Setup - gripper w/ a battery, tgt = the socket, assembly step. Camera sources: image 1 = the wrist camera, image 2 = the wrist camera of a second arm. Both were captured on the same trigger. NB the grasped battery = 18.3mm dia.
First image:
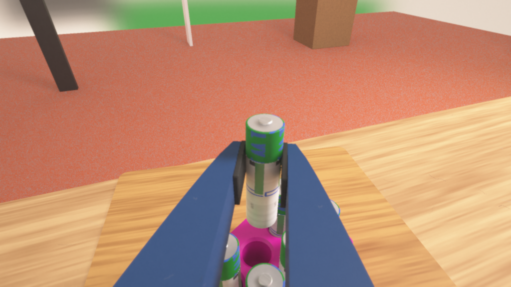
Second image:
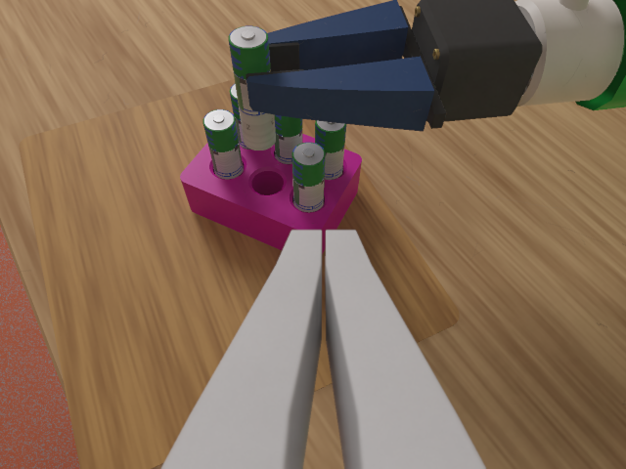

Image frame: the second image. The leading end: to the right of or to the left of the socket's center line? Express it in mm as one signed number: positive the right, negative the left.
-1.8
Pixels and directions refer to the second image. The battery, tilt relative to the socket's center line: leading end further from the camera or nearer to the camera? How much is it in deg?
nearer, 1°
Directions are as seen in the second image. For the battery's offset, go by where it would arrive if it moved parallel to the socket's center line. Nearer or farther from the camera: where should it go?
nearer
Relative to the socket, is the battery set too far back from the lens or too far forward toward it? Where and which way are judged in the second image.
Too far back from the lens, 2.5 mm.
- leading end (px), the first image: (261, 216)
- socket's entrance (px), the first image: (256, 252)
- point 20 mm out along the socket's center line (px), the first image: (256, 233)
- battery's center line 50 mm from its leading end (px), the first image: (264, 148)
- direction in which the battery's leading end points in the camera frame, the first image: [-0.02, 0.82, 0.57]
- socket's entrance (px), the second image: (267, 181)
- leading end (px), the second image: (259, 139)
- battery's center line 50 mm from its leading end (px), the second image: (251, 64)
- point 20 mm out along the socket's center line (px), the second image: (265, 159)
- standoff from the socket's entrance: 33.9 mm
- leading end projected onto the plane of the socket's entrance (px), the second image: (264, 178)
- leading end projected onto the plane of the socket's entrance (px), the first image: (260, 250)
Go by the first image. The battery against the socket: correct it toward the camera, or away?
toward the camera
